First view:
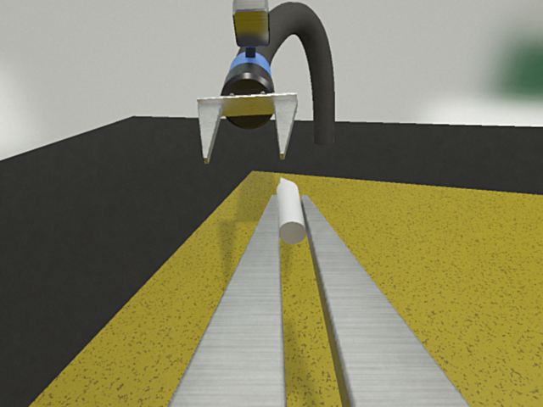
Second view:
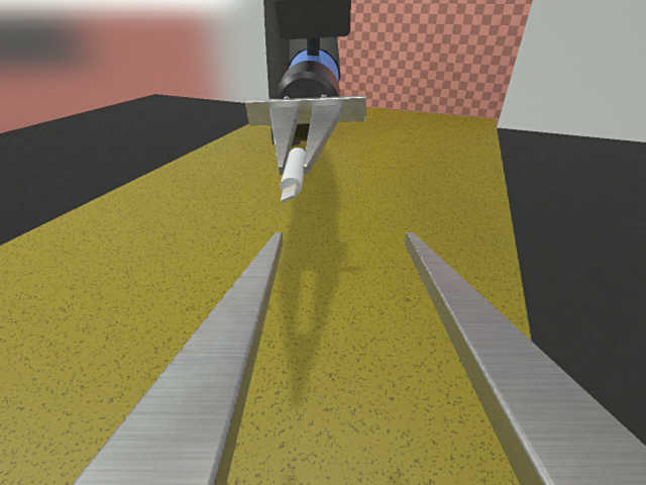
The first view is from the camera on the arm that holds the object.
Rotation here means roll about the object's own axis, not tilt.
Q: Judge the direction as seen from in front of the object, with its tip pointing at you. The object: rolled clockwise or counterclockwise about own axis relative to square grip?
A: Counterclockwise
